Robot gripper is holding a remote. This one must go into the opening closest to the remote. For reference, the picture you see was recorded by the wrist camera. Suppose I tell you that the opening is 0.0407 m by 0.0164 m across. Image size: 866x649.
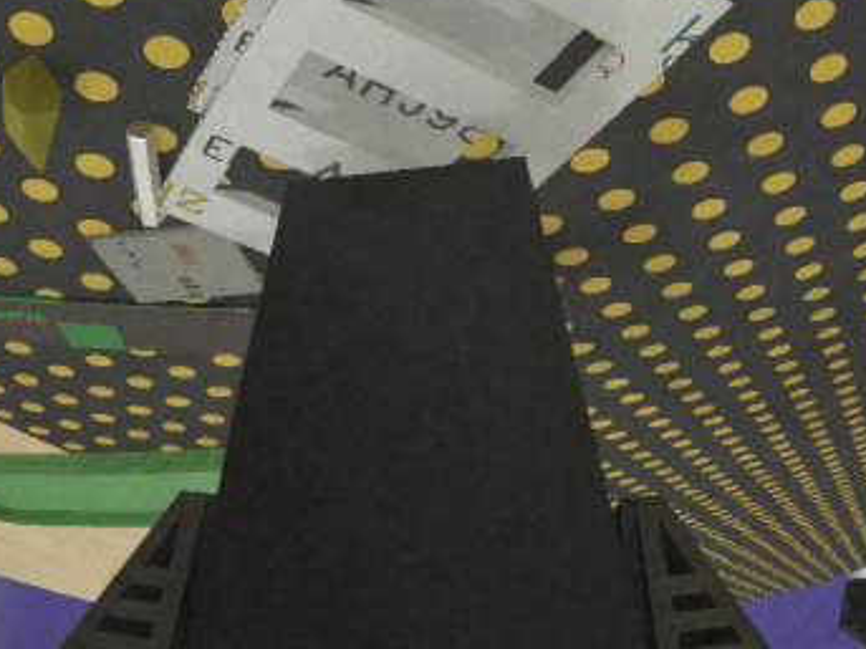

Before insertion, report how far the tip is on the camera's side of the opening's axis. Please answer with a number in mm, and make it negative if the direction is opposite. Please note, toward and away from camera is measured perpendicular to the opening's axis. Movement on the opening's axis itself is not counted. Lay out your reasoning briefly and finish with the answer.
Tip at [411, 206], opening at [393, 128]
Gap along the axis ≈ 11.0 mm
Pushed straight in, it lands at [415, 157]
Its miss has a component of 26.8 px further from the camera
Scale that way ≈ 3.83 px/mm
Offset = 26.8 / 3.83 = 7.0 mm
=> -7.0
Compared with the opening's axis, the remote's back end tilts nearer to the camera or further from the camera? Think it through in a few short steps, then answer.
If it were straight, the remote would be seen about 52° from end-on
It's seen about 31° from end-on
Its back end leans 52 - 31 = 21° nearer to the camera, so its tip points further from the camera
=> Nearer
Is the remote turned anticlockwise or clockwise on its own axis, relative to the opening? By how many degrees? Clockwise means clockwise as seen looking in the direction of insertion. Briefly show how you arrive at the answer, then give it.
Across its tip, its midline runs from [302, 217] to [522, 193]
Matched to the opening, that would run from [312, 154] to [504, 252]
So it's rolled about 38° anticlockwise
=> Anticlockwise, 38 degrees
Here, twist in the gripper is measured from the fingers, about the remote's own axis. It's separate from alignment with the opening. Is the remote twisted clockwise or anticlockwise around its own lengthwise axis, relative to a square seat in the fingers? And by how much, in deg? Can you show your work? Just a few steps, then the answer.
Across its tip, its midline runs from [302, 217] to [522, 193]
Square in the fingers, that would run from [300, 209] to [522, 200]
So it's rolled about 5° anticlockwise
=> Anticlockwise, 5 degrees
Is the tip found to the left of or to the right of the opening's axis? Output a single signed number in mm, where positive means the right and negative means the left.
4.4
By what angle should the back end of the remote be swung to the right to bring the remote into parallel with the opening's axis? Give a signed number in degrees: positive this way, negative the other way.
-2
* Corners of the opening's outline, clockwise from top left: [307, 49], [518, 146], [467, 195], [267, 108]
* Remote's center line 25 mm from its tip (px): [411, 293]
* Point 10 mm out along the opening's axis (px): [388, 172]
